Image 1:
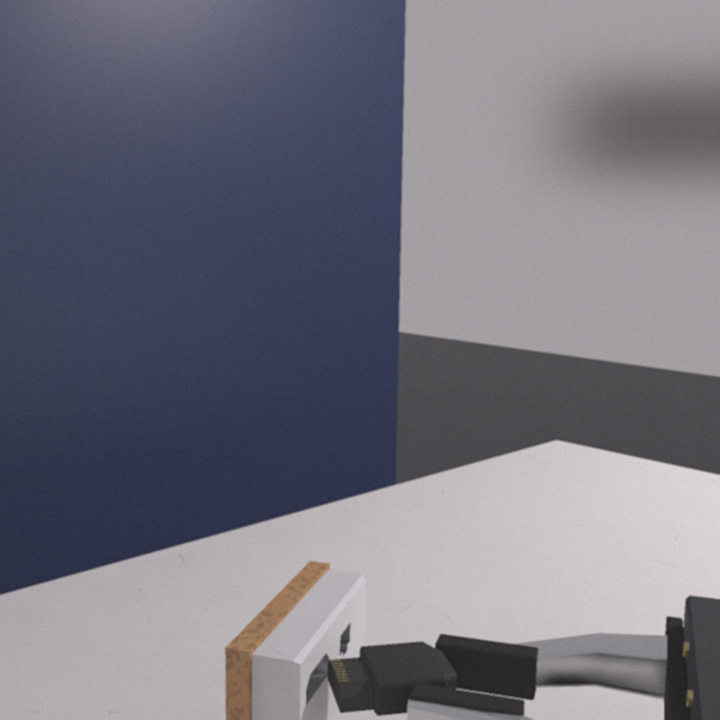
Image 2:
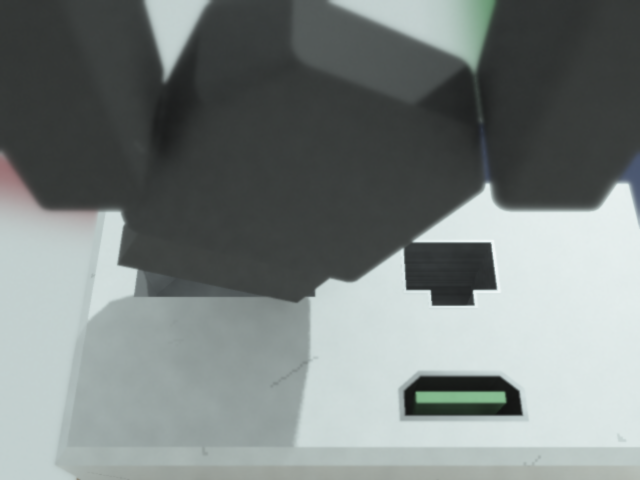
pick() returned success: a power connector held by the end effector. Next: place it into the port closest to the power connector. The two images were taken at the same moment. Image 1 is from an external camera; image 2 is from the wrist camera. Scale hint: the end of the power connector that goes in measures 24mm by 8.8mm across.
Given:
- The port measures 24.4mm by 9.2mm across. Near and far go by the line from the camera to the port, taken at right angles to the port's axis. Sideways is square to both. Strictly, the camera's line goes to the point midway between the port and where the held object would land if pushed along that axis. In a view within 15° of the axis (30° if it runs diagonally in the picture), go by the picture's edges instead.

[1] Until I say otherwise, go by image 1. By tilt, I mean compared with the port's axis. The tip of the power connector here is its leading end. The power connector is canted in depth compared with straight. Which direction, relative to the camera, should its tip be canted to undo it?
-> Away from the camera
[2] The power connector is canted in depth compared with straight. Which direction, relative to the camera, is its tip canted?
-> Toward the camera
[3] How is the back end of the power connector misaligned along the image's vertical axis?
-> Tilted up
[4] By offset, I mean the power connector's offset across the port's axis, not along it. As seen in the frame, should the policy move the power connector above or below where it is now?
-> Above
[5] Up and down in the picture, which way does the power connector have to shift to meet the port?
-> Up
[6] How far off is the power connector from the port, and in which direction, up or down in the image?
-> 1 mm down
